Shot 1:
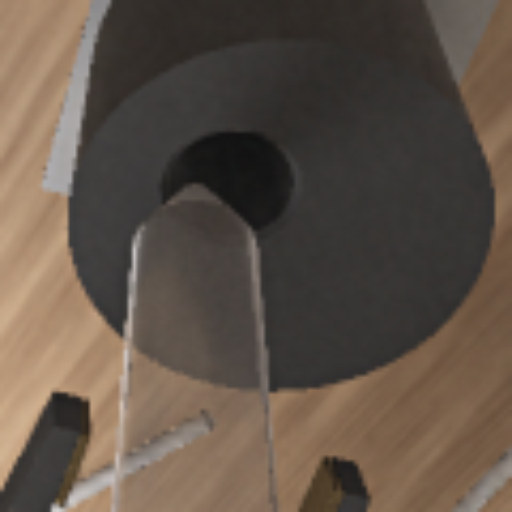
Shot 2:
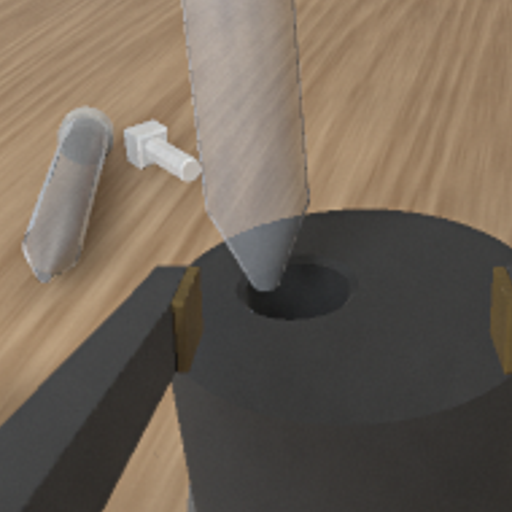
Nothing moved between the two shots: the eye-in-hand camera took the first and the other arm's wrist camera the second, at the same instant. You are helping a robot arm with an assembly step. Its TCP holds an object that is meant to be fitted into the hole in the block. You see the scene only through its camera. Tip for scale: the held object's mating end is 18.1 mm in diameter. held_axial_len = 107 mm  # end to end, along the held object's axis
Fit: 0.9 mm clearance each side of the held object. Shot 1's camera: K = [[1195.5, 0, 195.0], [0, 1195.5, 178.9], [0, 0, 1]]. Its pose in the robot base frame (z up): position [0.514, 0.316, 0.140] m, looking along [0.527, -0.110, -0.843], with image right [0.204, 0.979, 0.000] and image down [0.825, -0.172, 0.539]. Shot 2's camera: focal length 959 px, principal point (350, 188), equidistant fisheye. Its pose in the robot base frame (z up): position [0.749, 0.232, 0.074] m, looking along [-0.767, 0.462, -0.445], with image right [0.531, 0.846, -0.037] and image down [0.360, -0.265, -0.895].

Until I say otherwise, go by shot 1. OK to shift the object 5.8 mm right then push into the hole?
Not yet. Tilt the object's rear end 3 degrees farther from the camera, pivoting on its tip. Then make that move, and guide it straight in.
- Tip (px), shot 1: (195, 196)
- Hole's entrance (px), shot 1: (231, 189)
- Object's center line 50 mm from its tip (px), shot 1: (195, 407)
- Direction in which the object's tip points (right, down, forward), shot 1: [0.00, -0.50, 0.87]
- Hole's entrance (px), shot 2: (297, 285)
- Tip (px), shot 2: (266, 284)
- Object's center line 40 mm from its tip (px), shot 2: (245, 71)
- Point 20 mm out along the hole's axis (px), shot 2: (289, 187)
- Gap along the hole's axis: 1.7 mm
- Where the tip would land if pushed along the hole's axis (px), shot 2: (267, 292)
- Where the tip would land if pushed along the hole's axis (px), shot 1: (195, 190)
